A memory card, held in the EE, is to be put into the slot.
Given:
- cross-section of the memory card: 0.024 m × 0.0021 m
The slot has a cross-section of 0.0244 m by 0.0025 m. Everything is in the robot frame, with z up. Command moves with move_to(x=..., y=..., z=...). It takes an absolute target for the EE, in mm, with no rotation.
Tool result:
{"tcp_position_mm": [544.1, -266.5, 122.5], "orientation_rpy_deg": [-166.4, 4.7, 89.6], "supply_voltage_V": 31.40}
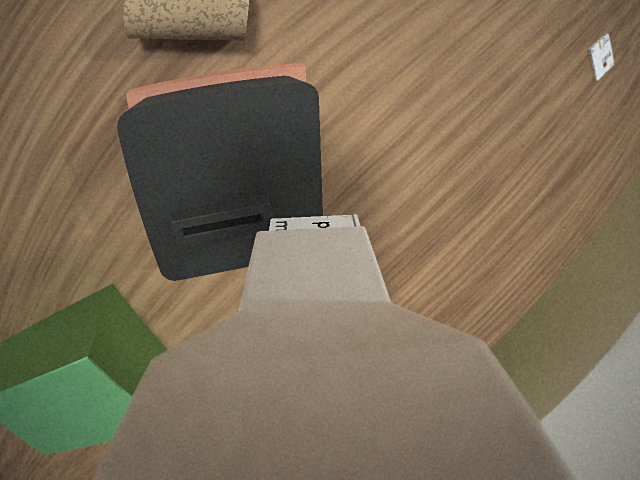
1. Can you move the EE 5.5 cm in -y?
move_to(x=544.1, y=-321.5, z=122.5)
